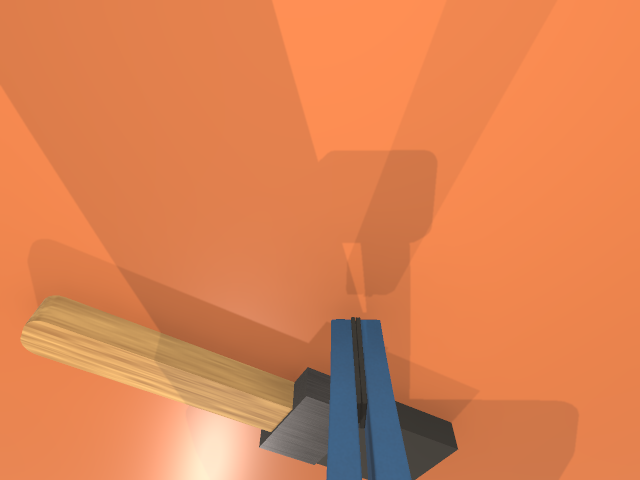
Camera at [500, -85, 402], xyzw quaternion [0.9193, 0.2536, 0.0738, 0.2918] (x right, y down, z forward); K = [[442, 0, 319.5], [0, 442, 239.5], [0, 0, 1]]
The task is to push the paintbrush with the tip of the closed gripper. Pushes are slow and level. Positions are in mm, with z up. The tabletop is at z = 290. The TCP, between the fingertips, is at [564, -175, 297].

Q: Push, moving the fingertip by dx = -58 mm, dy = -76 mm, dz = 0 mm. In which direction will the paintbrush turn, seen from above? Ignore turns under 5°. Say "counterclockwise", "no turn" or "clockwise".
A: counterclockwise
